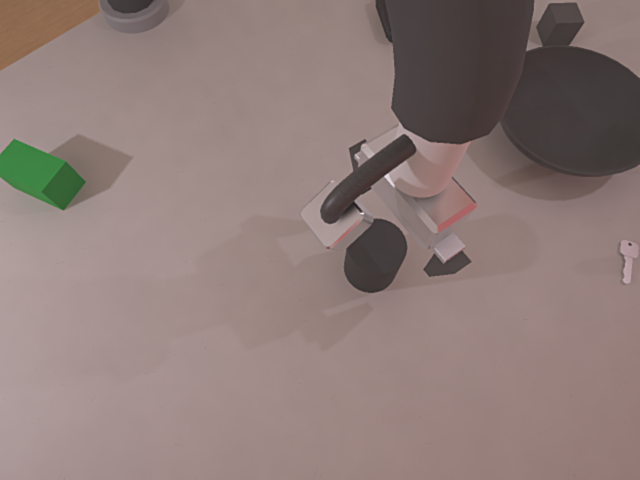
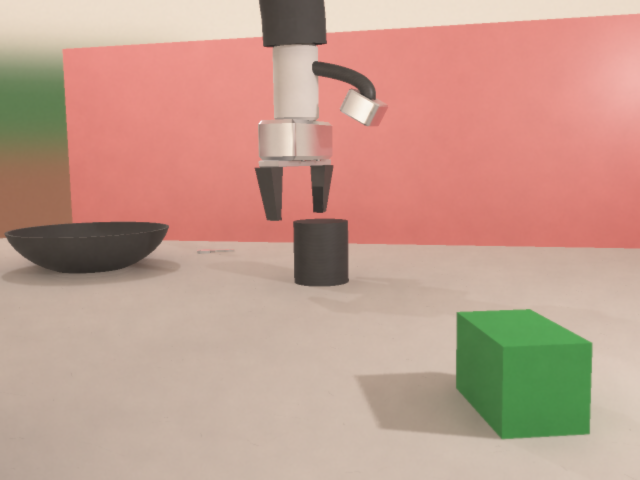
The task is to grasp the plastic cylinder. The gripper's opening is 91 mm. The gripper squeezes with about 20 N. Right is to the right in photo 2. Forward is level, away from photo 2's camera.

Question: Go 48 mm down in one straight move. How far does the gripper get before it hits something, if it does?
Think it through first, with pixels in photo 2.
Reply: Path of the gripper's tip: (298, 216) to (299, 263)
Height above the table: 66 mm to 18 mm
Nothing is in the way.
Answer: All the way
